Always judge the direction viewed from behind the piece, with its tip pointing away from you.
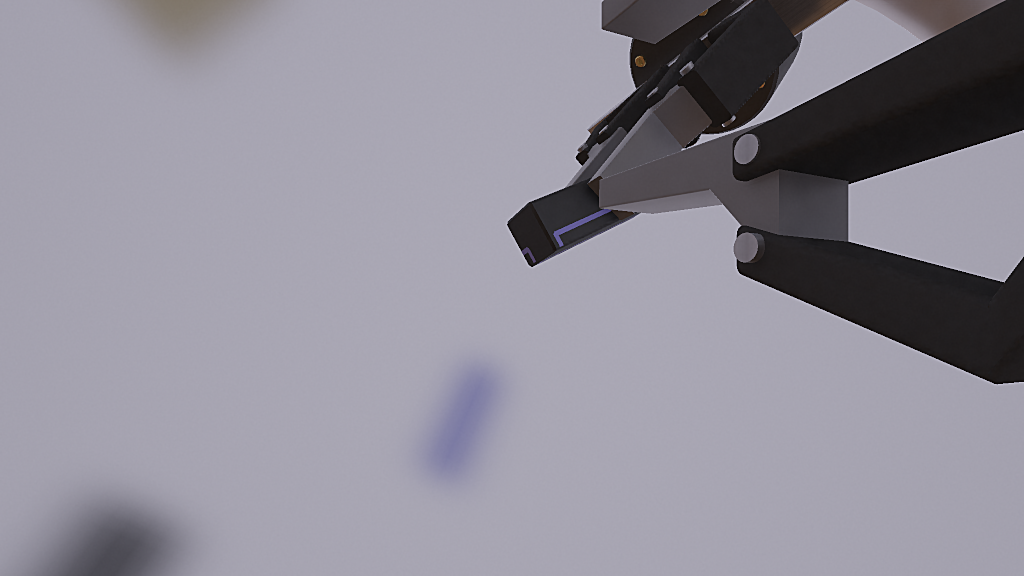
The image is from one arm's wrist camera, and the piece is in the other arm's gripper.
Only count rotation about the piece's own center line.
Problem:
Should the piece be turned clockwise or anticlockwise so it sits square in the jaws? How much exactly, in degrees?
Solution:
4.7° anticlockwise
